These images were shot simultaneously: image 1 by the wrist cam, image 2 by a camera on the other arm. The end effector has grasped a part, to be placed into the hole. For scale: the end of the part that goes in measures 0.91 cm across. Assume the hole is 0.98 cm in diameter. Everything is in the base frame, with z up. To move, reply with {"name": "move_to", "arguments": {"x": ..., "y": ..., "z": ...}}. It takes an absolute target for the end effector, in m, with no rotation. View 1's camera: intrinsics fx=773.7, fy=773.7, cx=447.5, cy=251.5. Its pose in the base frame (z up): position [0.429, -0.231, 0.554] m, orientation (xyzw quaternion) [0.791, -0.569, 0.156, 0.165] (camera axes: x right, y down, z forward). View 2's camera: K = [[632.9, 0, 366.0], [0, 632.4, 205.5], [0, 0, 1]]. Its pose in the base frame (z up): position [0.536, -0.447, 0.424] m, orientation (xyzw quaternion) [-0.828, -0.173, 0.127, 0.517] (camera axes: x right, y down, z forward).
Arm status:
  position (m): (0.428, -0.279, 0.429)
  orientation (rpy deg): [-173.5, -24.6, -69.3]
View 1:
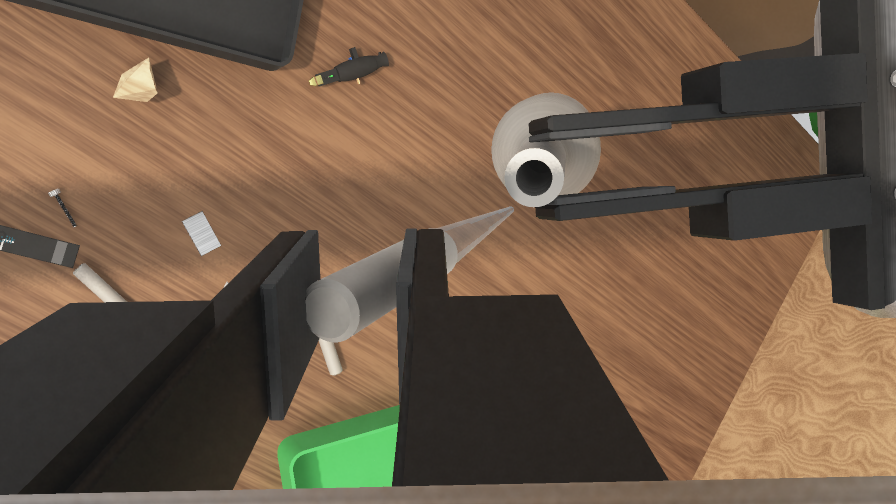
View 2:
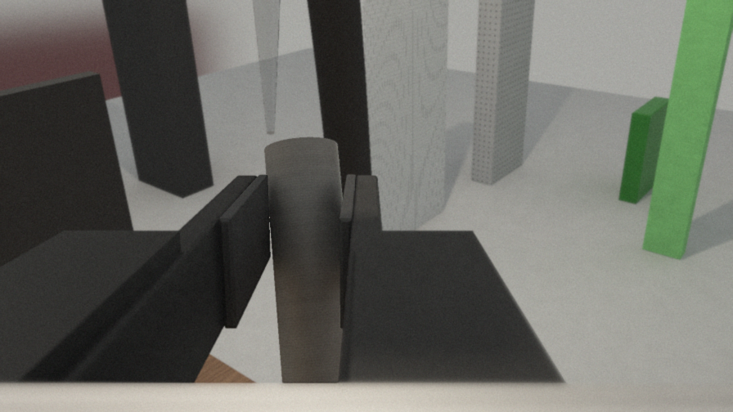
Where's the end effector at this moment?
(0.428, -0.279, 0.429)

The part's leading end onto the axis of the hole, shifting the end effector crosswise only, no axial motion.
{"name": "move_to", "arguments": {"x": 0.437, "y": -0.280, "z": 0.433}}
